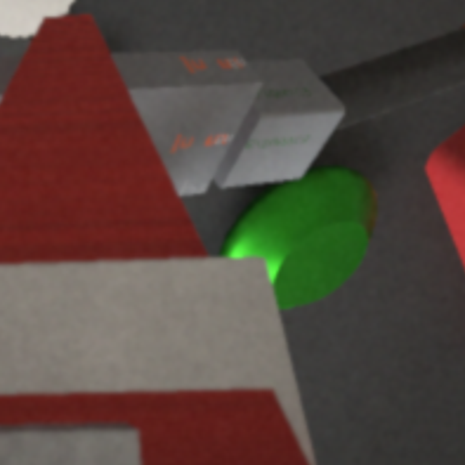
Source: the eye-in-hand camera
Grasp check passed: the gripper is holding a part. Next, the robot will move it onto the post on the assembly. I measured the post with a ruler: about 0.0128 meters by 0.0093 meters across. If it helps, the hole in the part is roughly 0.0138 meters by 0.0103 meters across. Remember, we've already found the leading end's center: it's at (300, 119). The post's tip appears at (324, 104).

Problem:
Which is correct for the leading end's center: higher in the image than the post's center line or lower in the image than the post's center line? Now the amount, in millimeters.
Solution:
lower, 1.2 mm
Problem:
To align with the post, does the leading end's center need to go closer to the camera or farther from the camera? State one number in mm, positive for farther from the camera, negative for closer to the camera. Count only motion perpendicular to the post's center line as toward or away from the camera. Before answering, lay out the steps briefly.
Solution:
Leading end at (300, 119), post at (324, 104)
Gap along the axis ≈ 9.0 mm
Pushed straight on, it lands at (337, 106)
Its miss has a component of 11.4 px closer to the camera
Scale that way ≈ 2.93 px/mm
Offset = 11.4 / 2.93 = 3.9 mm
Final answer: 3.9
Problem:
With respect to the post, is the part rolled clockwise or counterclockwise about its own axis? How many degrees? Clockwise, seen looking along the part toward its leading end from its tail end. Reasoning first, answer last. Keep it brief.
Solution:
Across its leading end, its midline runs from (279, 93) to (322, 146)
Matched to the post, that would run from (276, 101) to (326, 139)
So it's rolled about 13° clockwise
Final answer: clockwise, 13°
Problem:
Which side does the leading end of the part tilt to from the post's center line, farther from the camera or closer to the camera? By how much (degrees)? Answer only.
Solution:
farther, 12°
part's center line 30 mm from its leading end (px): (172, 129)
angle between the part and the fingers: 73°
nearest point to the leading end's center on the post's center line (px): (288, 117)
